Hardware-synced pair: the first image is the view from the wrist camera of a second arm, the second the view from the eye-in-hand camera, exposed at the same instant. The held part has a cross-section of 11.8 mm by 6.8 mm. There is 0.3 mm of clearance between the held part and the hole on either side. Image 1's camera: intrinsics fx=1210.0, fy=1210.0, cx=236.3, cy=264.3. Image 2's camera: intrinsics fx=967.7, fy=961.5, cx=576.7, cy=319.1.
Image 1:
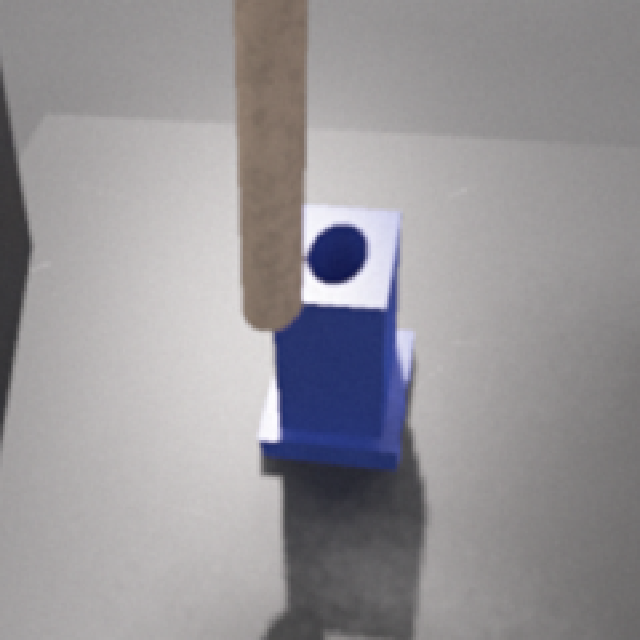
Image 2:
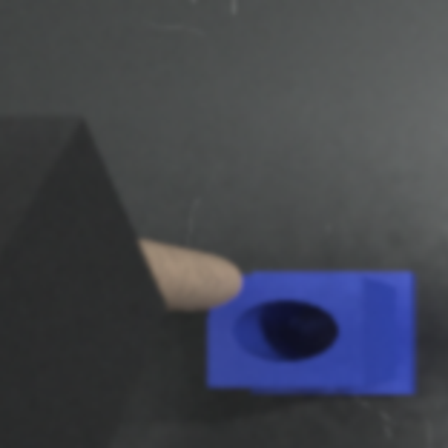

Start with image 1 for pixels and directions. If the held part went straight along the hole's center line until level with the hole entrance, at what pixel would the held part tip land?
(273,308)
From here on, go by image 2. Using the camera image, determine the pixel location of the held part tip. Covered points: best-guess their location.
(190,281)
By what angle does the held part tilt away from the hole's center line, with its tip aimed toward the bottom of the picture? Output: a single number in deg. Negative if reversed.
-1
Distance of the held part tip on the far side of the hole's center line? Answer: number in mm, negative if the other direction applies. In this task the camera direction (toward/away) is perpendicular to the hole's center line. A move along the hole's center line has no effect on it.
+11
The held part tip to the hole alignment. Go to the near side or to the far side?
Near side
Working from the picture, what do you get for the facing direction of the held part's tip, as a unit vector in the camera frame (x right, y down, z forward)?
[-0.06, 0.00, 1.00]
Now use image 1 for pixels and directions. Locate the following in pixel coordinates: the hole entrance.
(338,253)
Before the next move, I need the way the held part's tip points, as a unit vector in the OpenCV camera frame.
[0.02, 0.81, 0.58]
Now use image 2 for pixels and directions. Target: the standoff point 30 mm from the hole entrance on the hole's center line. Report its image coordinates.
(180,325)
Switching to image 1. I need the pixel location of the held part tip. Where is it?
(273,299)
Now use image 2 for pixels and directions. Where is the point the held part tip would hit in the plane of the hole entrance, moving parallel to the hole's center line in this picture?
(194,282)
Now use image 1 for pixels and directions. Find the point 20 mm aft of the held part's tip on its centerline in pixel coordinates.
(271,141)
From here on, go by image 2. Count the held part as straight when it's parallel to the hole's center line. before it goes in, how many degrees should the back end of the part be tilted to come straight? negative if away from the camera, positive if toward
-4°
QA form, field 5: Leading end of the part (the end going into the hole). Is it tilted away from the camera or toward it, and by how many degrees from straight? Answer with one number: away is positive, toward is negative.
4°
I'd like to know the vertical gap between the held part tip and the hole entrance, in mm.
1 mm
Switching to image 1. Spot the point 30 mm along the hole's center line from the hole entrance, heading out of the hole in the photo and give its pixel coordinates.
(335,21)
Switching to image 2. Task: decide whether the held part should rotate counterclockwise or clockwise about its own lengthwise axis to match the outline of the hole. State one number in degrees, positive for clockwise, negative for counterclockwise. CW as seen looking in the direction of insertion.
-1
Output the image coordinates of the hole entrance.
(285,331)
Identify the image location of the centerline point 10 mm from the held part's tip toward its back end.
(157,277)
